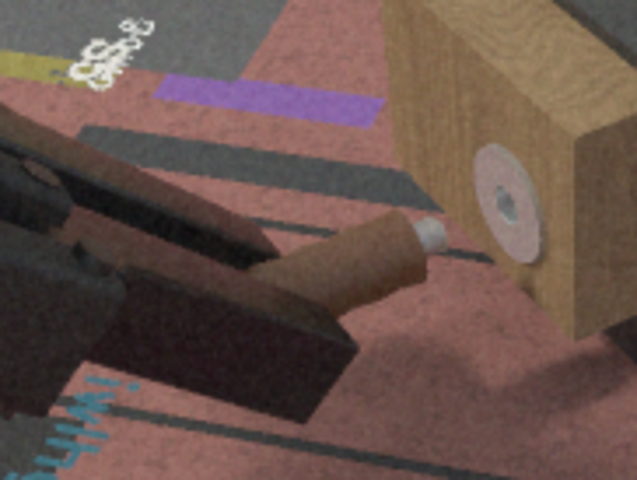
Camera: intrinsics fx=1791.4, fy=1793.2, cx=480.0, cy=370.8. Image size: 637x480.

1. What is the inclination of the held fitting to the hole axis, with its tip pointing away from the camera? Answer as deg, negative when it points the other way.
0
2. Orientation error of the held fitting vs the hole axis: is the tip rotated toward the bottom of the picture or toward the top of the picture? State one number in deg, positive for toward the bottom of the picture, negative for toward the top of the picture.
0
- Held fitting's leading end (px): (438, 233)
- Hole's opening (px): (506, 205)
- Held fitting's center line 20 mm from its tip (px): (304, 289)
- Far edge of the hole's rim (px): (498, 208)
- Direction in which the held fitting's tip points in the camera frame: [0.85, -0.39, 0.36]
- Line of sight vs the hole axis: 66°
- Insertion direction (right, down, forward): [0.85, -0.39, 0.36]
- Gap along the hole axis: 10.5 mm
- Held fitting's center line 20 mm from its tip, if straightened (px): (304, 289)
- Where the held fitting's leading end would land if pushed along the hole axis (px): (505, 204)
